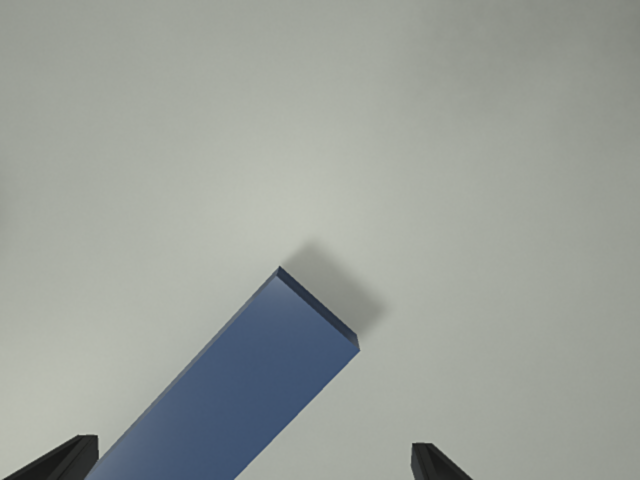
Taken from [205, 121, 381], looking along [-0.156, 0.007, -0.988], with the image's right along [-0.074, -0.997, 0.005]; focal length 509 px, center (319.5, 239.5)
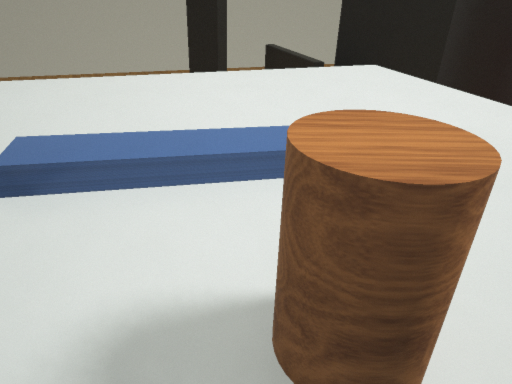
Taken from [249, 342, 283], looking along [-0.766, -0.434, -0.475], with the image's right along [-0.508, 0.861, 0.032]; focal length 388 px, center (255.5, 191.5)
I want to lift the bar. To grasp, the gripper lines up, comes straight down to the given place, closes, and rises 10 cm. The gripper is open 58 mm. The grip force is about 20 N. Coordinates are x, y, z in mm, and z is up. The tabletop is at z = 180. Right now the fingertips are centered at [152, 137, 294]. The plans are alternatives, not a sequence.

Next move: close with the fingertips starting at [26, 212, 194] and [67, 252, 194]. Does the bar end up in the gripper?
Yes

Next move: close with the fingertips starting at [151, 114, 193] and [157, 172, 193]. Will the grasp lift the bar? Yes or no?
No

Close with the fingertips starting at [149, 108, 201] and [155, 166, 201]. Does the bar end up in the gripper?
No.

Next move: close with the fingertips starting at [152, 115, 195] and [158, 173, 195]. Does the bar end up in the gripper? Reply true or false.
false

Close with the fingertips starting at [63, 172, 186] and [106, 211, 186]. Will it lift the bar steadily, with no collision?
Yes.

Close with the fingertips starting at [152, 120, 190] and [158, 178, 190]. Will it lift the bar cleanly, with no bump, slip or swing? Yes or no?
No
